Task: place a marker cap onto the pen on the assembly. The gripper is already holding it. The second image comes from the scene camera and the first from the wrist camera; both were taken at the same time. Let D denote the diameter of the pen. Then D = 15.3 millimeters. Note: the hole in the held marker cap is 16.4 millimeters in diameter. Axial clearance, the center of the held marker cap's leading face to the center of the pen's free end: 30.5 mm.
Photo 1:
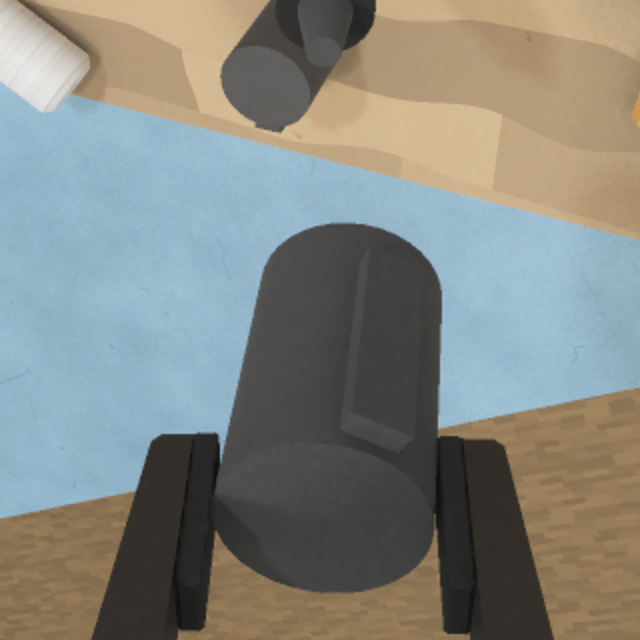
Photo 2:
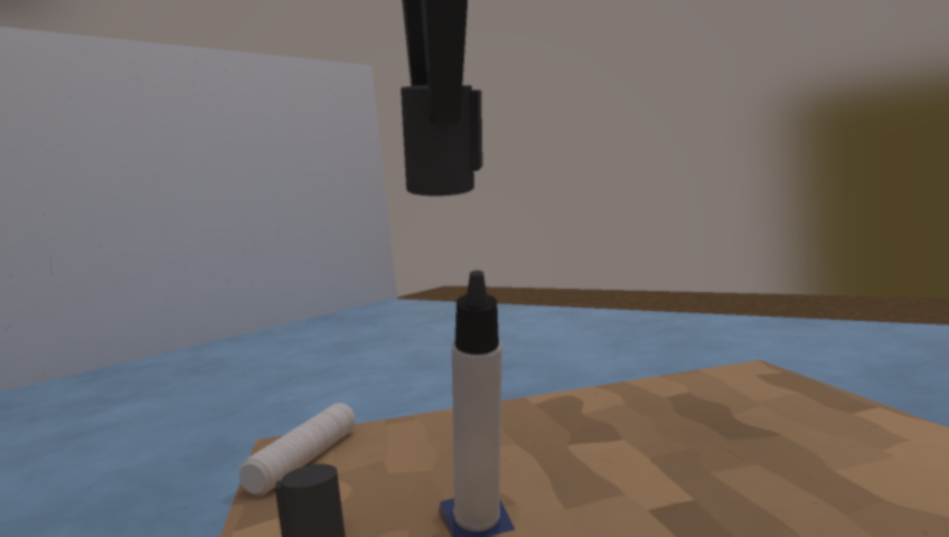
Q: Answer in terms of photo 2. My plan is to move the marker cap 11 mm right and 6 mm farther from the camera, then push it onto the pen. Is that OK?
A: No. Swing the marker cap's back end 5° closer to the camera, pivoting on its leading end. Then make that move, and guide it straight on.
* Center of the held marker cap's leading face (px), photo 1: [351, 292]
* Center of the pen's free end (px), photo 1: [323, 52]
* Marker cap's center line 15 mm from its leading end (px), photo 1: [338, 396]
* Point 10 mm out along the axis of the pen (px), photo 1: [322, 96]
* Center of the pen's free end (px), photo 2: [476, 273]
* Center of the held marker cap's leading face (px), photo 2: [440, 189]
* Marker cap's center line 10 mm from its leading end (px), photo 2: [439, 155]
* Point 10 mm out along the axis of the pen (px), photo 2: [476, 244]
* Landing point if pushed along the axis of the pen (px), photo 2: [442, 281]
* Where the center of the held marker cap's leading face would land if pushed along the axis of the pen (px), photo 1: [351, 130]
